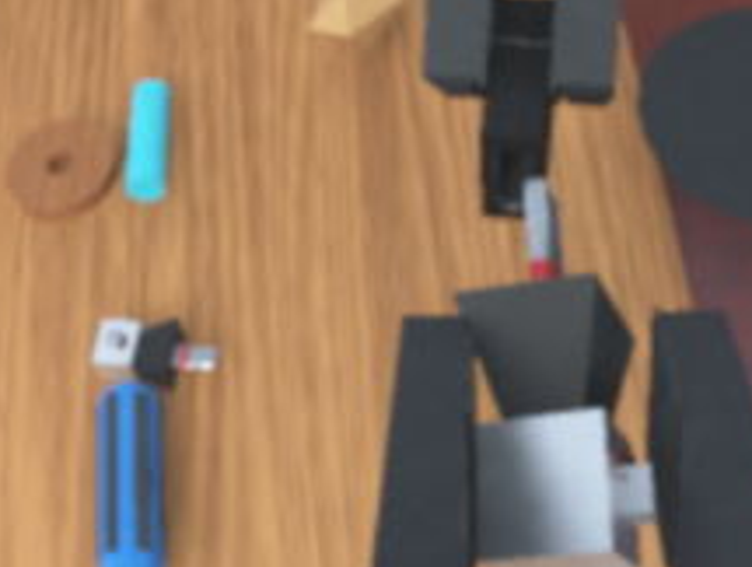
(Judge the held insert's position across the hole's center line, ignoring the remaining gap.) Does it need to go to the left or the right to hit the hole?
left
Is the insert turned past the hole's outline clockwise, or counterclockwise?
counterclockwise
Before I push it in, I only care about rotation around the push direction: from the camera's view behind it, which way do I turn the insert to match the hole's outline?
Clockwise
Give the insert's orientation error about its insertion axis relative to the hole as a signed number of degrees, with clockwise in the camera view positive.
-15°
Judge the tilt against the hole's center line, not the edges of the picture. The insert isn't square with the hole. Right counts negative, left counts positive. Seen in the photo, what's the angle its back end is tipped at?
-9°
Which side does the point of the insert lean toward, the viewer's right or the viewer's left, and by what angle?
The viewer's left, 9°
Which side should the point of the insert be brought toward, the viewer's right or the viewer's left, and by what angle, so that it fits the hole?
The viewer's right, 9°
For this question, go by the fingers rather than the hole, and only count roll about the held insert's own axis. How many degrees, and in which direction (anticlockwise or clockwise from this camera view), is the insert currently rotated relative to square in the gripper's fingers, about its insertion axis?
16°, anticlockwise
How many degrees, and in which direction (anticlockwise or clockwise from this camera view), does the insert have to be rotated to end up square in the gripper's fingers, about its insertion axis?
16°, clockwise
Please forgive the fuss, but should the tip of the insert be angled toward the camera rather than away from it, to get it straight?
No
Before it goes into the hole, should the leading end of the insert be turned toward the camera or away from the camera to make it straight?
away
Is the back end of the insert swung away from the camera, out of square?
Yes
